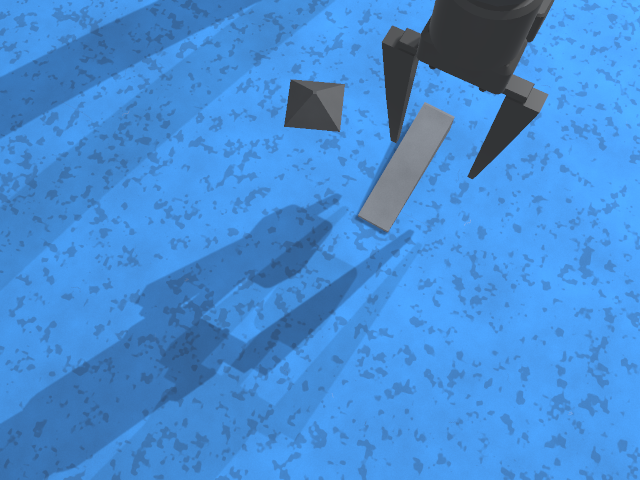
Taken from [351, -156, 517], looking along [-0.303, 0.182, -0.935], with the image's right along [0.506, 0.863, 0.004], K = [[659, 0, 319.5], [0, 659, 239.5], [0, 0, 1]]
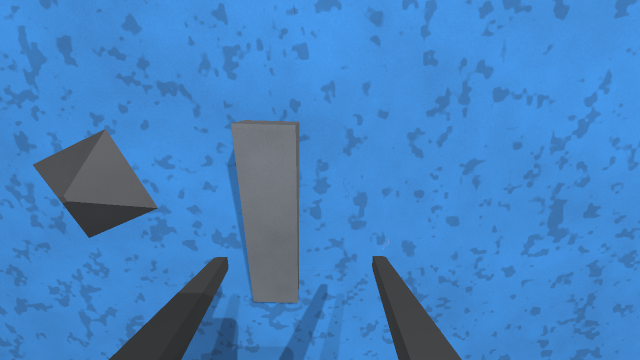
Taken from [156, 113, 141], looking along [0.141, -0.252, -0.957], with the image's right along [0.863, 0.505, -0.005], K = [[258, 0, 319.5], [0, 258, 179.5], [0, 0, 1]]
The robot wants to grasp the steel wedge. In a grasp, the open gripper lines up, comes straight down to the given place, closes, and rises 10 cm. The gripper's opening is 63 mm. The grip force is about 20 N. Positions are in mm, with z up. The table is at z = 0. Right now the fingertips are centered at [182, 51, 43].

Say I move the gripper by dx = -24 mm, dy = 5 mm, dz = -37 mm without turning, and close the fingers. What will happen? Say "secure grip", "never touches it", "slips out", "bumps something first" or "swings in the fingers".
secure grip

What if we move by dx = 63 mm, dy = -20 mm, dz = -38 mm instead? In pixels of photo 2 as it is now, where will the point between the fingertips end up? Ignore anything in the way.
[375, 293]

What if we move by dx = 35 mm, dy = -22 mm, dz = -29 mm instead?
[337, 286]

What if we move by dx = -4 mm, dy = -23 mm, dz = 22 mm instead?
[257, 338]

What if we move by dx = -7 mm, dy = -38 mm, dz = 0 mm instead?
[248, 314]
